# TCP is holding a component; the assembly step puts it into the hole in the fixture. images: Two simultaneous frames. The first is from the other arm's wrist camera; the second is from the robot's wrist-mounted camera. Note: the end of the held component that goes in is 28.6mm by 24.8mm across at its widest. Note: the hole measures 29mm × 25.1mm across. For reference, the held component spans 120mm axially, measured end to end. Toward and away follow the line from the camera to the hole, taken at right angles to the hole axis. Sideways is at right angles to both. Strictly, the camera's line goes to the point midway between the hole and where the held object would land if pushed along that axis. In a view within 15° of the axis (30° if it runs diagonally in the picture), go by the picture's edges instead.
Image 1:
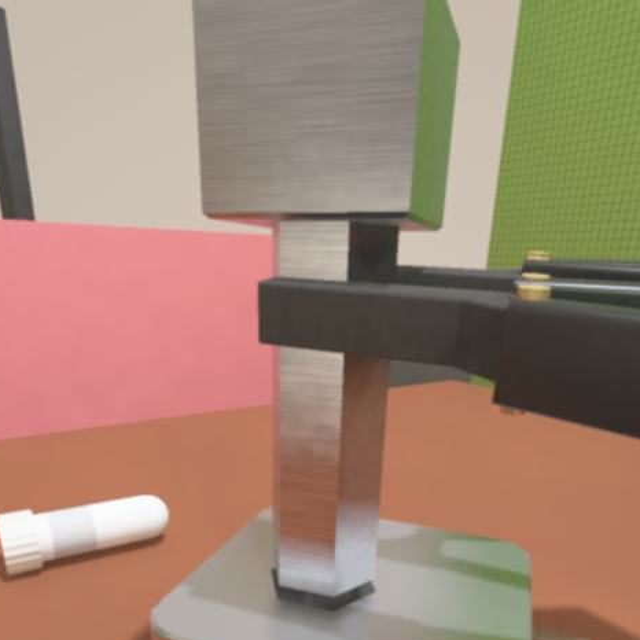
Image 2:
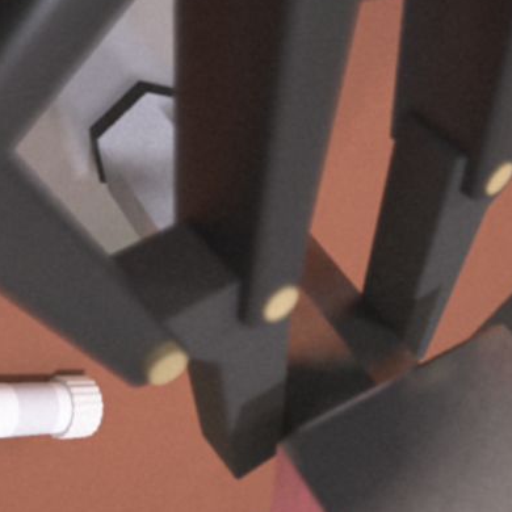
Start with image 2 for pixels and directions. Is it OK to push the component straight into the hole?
Yes. It's lined up and straight, so guide it straight in.
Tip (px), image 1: [322, 570]
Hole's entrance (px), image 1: [321, 580]
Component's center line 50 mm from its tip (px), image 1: [328, 383]
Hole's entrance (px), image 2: [147, 138]
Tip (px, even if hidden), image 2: [152, 146]
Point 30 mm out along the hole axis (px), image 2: [210, 222]
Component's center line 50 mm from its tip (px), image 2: [267, 299]
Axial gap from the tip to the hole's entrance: 2.9 mm
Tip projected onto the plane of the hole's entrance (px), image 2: [146, 138]
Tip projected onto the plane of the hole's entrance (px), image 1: [321, 579]
